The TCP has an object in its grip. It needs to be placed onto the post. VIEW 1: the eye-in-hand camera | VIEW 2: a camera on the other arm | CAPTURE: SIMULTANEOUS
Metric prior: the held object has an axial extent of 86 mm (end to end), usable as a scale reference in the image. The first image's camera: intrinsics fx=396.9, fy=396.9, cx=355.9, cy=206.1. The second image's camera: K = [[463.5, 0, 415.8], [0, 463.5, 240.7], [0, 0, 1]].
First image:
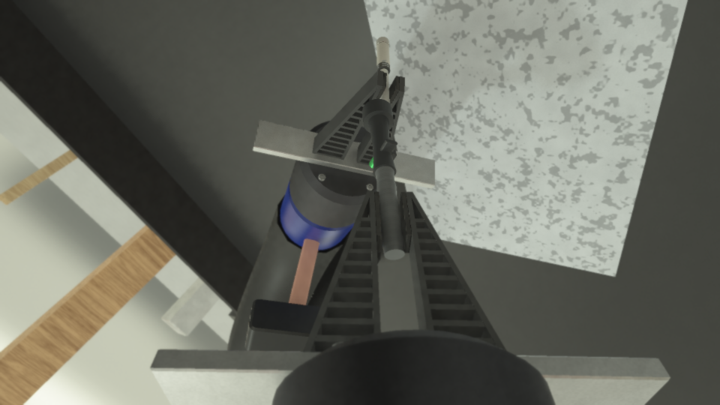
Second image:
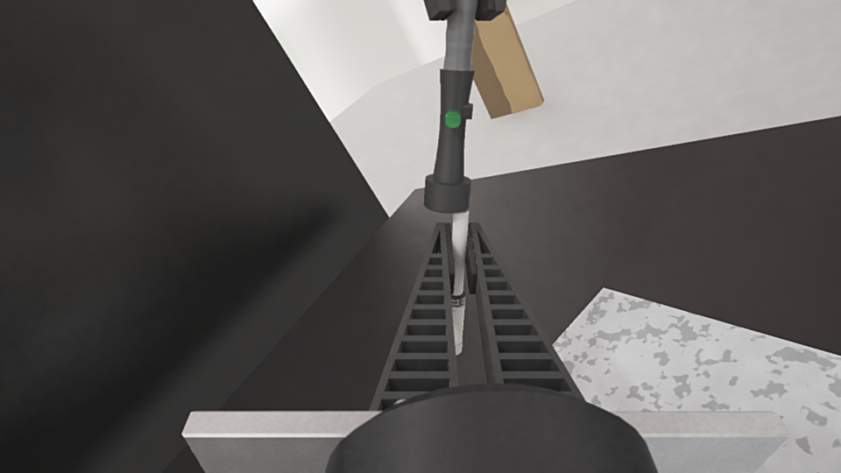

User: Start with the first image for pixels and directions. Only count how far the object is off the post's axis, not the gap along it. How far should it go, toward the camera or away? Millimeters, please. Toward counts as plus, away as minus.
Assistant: -3 mm
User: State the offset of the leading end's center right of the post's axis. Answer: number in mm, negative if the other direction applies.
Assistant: -4
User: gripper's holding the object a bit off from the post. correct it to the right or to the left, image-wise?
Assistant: to the right
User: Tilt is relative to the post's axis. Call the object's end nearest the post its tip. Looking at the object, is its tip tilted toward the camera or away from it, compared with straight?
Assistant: away
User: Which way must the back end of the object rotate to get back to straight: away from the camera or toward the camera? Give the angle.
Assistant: Away from the camera, 4°
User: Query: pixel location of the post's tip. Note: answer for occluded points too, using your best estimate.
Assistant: (385, 113)
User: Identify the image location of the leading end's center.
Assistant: (377, 110)
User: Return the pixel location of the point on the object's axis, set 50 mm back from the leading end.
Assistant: (386, 184)
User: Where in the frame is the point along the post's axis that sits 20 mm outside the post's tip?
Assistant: (386, 142)
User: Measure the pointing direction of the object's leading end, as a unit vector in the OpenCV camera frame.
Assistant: [-0.05, -0.79, 0.61]
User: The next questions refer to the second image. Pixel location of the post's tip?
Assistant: (461, 210)
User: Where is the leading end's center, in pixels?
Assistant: (446, 206)
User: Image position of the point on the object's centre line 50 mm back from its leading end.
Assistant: (459, 44)
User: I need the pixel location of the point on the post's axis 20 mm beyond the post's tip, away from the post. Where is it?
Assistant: (465, 152)
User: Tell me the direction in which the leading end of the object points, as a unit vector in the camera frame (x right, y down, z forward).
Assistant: [-0.05, 0.92, 0.39]
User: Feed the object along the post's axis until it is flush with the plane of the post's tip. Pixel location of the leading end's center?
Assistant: (446, 208)
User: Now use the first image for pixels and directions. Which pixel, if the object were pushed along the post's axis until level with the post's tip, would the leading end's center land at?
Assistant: (377, 109)
